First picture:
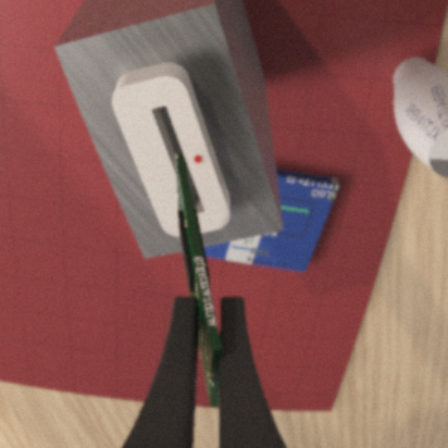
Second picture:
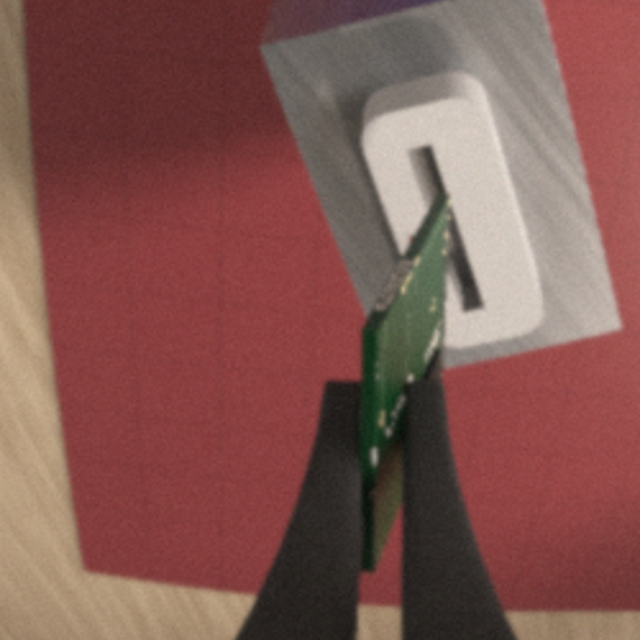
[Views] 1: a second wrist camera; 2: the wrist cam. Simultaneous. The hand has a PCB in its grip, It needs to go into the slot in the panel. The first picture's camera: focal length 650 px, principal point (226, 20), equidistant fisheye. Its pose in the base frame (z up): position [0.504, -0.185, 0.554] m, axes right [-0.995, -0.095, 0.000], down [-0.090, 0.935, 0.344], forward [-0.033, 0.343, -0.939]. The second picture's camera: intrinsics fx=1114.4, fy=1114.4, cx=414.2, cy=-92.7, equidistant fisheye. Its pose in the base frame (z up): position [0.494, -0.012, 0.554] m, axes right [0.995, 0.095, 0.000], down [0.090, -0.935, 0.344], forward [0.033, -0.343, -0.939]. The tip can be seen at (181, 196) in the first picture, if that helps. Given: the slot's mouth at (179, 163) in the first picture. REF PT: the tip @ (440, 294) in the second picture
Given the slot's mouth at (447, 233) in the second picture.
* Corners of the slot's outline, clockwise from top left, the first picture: (151, 109), (166, 105), (205, 211), (191, 214)
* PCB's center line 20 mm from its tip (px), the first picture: (195, 277)
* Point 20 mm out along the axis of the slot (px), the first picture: (172, 216)
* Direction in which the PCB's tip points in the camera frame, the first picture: [-0.18, -0.60, 0.78]
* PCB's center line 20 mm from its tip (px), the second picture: (411, 361)
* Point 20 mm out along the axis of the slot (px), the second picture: (451, 328)
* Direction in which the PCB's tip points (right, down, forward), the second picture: [0.18, -0.05, 0.98]
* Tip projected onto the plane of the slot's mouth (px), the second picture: (438, 233)
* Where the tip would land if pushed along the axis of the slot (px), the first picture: (184, 162)

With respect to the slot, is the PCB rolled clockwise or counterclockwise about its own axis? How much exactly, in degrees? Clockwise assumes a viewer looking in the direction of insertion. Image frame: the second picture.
16° clockwise

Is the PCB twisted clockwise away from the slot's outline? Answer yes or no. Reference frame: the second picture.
Yes

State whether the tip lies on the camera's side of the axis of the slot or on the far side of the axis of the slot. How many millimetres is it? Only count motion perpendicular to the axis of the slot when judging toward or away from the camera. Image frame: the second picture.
0.0 mm

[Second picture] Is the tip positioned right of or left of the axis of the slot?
Left

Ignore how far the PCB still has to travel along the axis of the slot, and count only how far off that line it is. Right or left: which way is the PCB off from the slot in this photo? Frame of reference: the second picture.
It's off to the left.

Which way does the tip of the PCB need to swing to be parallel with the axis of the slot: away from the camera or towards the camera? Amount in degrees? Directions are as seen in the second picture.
18° towards

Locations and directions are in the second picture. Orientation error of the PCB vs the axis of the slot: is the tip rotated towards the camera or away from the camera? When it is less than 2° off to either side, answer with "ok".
Away

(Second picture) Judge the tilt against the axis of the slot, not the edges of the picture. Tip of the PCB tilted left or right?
Right

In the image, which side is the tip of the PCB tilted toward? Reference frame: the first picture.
Left

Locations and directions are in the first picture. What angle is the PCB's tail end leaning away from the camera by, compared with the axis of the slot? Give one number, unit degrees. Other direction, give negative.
16

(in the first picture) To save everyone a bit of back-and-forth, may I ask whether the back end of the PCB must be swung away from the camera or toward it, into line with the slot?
Toward
